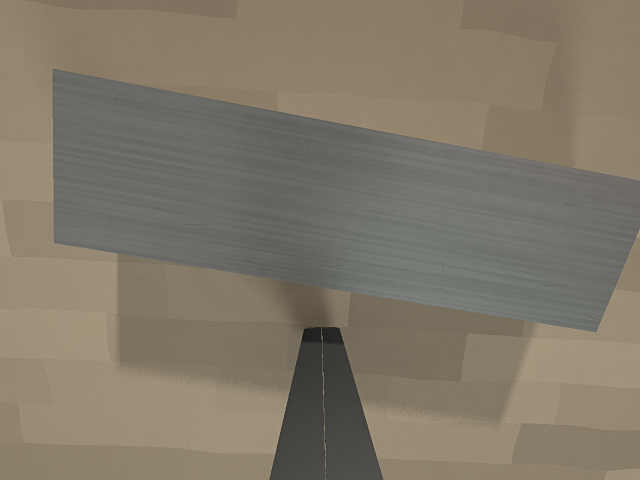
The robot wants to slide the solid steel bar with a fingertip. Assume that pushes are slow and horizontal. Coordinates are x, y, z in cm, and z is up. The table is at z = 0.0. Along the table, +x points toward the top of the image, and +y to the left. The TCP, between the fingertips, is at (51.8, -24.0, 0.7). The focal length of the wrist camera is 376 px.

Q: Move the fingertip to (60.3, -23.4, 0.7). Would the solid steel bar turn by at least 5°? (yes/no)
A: yes
